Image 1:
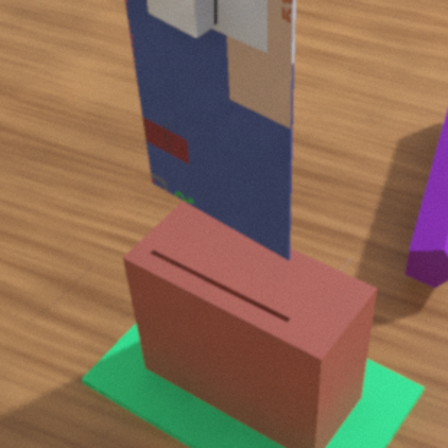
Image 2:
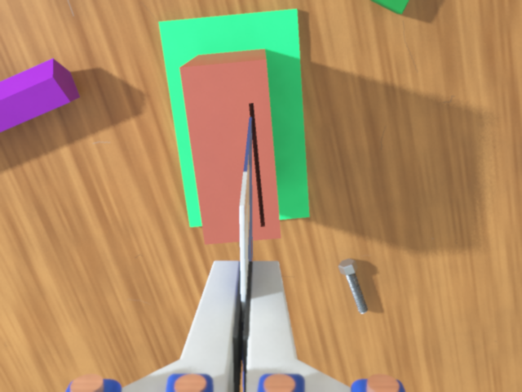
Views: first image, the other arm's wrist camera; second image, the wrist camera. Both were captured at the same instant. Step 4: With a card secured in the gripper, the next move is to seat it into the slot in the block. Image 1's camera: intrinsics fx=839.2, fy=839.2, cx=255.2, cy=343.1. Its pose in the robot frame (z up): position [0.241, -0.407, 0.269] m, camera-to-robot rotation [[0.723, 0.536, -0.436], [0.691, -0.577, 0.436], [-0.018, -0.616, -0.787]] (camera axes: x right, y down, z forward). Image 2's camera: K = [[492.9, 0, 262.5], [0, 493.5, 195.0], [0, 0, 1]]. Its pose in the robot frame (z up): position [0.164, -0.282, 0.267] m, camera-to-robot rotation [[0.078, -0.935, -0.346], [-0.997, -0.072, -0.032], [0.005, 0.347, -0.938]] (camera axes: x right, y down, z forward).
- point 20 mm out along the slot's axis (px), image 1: (214, 240)
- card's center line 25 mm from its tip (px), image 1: (213, 154)
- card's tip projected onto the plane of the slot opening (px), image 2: (252, 167)
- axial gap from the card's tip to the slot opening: 27.2 mm

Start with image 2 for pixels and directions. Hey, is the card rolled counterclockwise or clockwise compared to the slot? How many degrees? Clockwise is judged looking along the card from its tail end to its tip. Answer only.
5° clockwise
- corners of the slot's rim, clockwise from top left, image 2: (248, 104), (253, 103), (265, 226), (260, 226)
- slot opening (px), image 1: (217, 284)
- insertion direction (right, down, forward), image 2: [-0.01, -0.35, 0.94]
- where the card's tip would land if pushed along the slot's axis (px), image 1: (222, 281)
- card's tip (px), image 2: (251, 188)
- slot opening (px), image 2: (257, 167)
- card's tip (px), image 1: (218, 220)
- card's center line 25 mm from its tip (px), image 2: (249, 214)
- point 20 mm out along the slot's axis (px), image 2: (257, 183)
